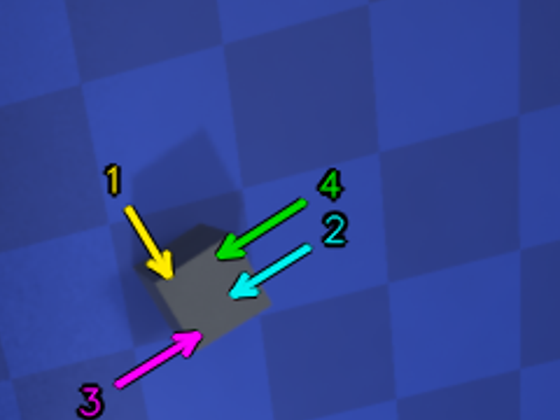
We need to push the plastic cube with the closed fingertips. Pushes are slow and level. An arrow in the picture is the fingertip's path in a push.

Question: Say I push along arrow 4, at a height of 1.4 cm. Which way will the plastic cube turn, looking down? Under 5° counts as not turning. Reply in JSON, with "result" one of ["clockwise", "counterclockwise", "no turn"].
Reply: {"result": "counterclockwise"}

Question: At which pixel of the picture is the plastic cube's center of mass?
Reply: (198, 284)

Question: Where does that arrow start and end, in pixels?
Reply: From (302, 202) to (220, 255)
